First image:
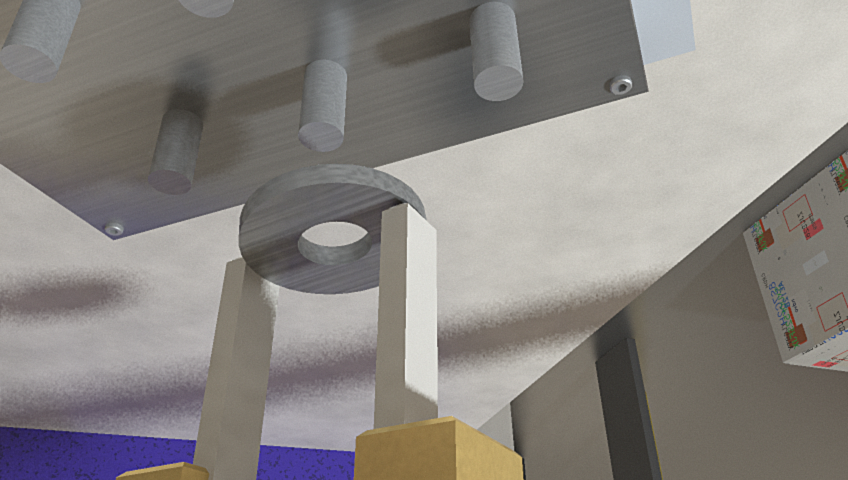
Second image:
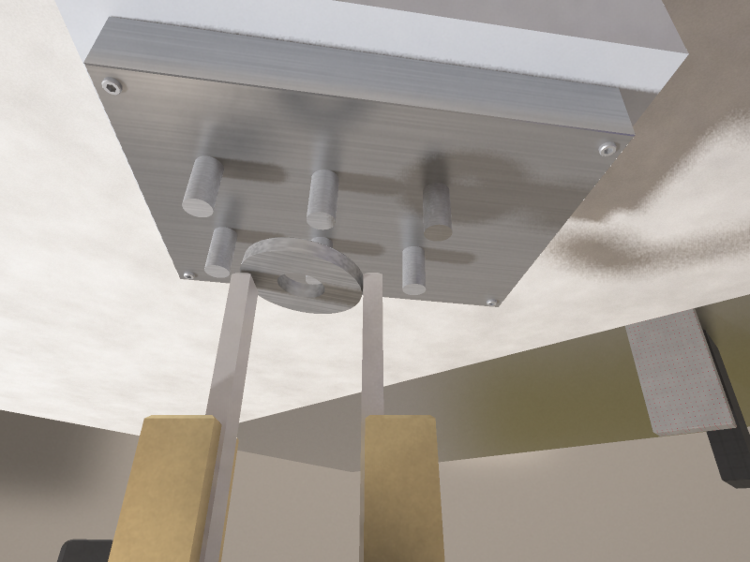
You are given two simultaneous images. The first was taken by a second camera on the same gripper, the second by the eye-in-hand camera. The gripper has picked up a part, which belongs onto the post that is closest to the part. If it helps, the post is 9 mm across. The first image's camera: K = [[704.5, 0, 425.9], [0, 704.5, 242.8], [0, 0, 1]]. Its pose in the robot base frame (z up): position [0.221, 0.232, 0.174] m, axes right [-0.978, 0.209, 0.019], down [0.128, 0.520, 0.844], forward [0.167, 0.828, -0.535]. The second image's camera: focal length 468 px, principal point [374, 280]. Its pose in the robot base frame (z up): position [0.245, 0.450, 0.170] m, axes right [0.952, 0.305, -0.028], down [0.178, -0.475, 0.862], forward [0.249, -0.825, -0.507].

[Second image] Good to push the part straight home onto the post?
No. Tilt the part's back end 6 degrees right, pivoting on its leading end. Shift the part 3.0 mm right and 2.3 mm away from the camera. Then guide it straight on.
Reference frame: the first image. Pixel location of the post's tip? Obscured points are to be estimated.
[320, 137]
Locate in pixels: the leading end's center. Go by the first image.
[334, 225]
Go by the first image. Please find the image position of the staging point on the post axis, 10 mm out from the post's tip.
[317, 176]
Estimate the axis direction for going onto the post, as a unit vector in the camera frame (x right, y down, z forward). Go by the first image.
[-0.02, -0.84, 0.54]
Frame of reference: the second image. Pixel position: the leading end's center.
[304, 272]
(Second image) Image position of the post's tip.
[320, 221]
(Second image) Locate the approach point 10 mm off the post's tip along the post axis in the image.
[318, 247]
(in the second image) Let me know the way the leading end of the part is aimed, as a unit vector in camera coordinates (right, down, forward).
[0.14, -0.86, 0.50]
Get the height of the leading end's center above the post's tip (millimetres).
20.5 mm
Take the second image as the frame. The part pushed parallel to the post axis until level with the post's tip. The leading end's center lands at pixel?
[311, 215]
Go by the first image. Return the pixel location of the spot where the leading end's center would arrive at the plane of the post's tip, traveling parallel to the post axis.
[339, 140]
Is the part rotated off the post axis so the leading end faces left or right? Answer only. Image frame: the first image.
Left
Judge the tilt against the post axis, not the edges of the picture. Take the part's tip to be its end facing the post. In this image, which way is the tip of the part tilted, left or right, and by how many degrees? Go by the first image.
Left, 5 degrees
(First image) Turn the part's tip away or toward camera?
toward
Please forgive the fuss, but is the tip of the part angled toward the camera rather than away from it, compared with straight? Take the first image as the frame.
No
